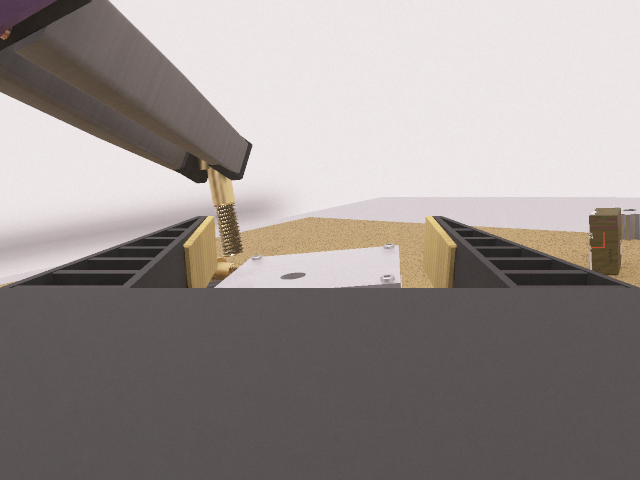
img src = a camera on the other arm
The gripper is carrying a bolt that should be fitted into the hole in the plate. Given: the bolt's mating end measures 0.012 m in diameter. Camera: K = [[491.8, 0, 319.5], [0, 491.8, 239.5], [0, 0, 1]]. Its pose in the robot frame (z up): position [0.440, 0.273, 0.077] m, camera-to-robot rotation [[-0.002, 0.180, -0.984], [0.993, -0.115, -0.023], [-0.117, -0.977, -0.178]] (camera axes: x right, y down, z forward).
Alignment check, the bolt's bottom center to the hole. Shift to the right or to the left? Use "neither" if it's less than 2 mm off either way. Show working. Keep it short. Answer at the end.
Bottom at (233, 254), hole at (293, 275)
Gap along the axis ≈ 11.0 mm
Pushed straight in, it lands at (236, 274)
Its miss has a component of 55.4 px to the left
Scale that way ≈ 1.95 px/mm
Offset = 55.4 / 1.95 = 28.4 mm
=> Right
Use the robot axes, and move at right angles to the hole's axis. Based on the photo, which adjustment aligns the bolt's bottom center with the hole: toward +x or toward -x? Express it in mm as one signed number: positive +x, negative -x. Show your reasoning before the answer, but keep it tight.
Move to the right ≈ 28.4 mm, along [-0.15, 0.99, 0.00]
Move away from the viewer ≈ -21.7 mm, along [-0.99, -0.15, 0.00]
x: 28.4 × -0.15 + -21.7 × -0.99 = 17.2 mm
=> 17.2
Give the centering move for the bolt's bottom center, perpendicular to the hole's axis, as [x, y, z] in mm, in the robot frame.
[17.3, 31.3, 0.0]
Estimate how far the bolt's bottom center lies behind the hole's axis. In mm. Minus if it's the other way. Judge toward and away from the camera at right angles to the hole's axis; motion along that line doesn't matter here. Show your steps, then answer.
Bottom at (233, 254), hole at (293, 275)
Gap along the axis ≈ 11.0 mm
Pushed straight in, it lands at (236, 274)
Its miss has a component of 9.8 px away from the viewer
Scale that way ≈ 0.45 px/mm
Offset = 9.8 / 0.45 = 21.8 mm
=> 21.8
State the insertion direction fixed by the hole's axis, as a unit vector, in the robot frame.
[0.00, 0.00, -1.00]
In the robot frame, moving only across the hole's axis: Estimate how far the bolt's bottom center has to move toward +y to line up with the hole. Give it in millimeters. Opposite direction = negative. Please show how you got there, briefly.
Move to the right ≈ 28.4 mm, along [-0.15, 0.99, 0.00]
Move away from the viewer ≈ -21.7 mm, along [-0.99, -0.15, 0.00]
y: 28.4 × 0.99 + -21.7 × -0.15 = 31.4 mm
=> 31.4
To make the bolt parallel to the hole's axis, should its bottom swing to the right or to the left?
Left
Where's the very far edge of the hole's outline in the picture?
(291, 273)
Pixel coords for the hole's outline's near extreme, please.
(294, 279)
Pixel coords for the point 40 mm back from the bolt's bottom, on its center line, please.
(220, 179)
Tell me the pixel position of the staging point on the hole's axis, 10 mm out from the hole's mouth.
(290, 256)
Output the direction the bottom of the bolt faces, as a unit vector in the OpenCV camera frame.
[0.15, 0.98, 0.15]
